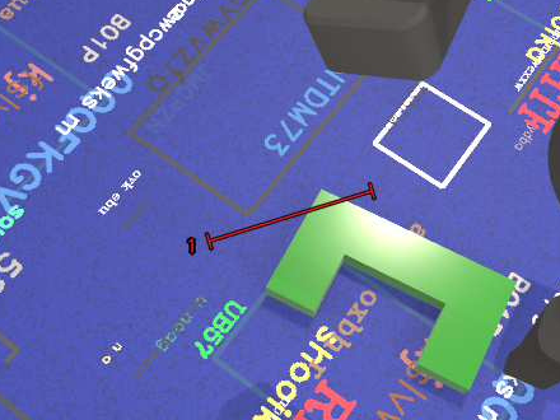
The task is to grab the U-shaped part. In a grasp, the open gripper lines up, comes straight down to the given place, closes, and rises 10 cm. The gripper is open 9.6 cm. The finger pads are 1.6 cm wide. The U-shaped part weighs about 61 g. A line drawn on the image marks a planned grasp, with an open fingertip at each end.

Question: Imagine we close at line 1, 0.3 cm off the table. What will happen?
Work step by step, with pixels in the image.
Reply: Open fingertips: (209, 241) and (371, 191)
Way in: clear.
The fingers overlap it by 0.9 cm from their tips.
They meet a corner or a slope.
That's too steep for friction to hold.
Answer: It slips out as the fingers close.
